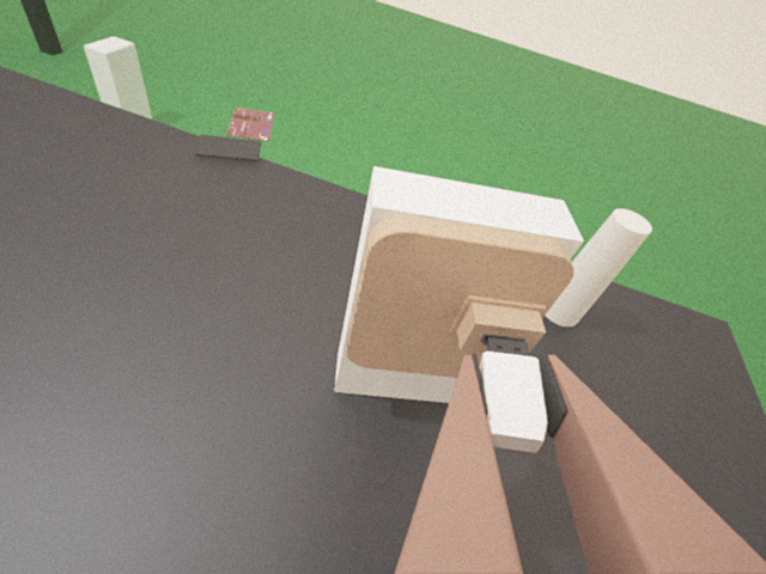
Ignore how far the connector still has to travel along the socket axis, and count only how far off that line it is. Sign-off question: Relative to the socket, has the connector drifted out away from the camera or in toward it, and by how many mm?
In toward the camera, 3.0 mm

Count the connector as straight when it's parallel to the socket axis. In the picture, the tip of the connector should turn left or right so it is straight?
left

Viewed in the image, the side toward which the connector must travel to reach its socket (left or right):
Left

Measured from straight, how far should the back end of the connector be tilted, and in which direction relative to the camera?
7°, away from the camera

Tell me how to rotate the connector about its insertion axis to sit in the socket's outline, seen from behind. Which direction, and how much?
Clockwise, 11 degrees

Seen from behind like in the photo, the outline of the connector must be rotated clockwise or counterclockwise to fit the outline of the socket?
clockwise

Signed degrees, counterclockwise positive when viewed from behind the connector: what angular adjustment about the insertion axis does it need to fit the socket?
-11
